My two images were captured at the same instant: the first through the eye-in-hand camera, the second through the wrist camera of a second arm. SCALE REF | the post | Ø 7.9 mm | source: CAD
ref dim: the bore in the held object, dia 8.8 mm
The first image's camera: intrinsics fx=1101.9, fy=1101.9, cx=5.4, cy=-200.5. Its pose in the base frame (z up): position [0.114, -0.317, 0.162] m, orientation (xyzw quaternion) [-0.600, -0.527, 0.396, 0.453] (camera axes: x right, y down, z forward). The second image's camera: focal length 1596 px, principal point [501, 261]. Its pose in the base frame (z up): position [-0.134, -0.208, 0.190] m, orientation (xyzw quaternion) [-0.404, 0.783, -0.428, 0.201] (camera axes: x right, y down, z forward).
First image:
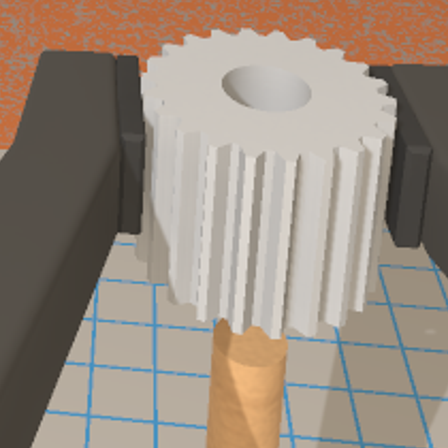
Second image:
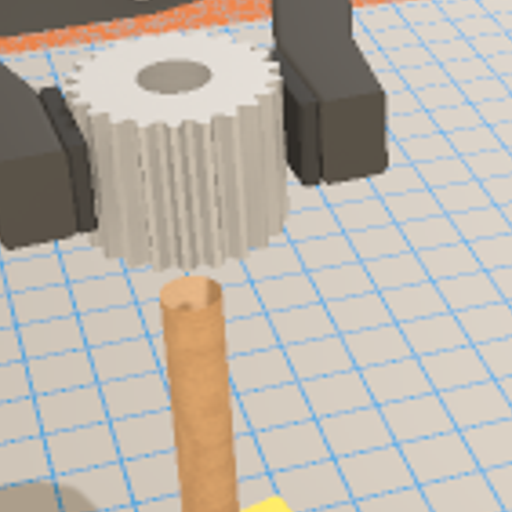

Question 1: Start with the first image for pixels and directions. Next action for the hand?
It's lined up and straight, so slide it straight on.
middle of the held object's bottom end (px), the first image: [253, 250]
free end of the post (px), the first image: [250, 339]
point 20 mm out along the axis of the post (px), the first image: [262, 177]
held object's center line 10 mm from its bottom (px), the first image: [259, 167]
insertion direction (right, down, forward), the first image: [0.00, 0.96, 0.28]
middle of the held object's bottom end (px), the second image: [187, 217]
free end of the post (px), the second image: [190, 292]
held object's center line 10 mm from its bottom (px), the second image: [180, 145]
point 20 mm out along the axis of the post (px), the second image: [178, 155]
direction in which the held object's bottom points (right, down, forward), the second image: [-0.03, 0.83, 0.55]
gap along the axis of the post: 11 mm
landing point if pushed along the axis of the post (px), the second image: [194, 292]
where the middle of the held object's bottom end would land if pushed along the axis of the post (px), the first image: [246, 339]
